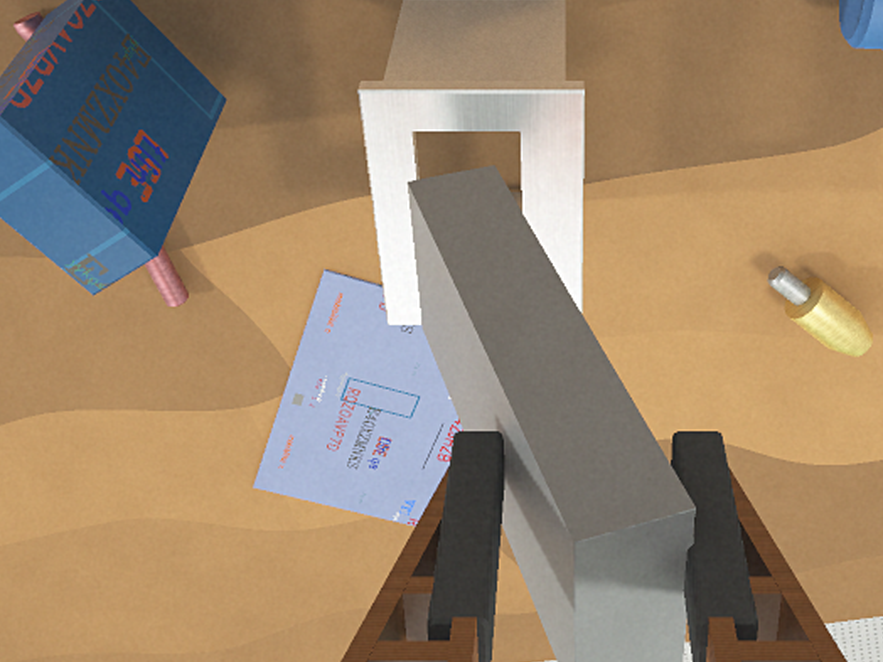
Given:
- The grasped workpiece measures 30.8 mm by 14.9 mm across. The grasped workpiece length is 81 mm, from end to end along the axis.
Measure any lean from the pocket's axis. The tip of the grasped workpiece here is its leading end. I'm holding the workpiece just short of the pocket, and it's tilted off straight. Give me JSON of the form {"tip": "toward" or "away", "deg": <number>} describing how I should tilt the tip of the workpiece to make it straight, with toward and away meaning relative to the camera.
{"tip": "toward", "deg": 5}

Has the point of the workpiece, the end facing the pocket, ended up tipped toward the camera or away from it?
Away from it

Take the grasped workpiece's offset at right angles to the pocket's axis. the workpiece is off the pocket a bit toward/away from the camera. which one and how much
toward, 9.1 mm

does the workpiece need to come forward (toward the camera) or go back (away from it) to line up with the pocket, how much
back, 9.1 mm

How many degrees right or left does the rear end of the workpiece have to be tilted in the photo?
19° left.

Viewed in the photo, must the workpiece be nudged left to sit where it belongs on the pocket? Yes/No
No

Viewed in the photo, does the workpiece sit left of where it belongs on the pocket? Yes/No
Yes

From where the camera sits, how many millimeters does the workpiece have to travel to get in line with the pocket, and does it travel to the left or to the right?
1.7 mm, to the right
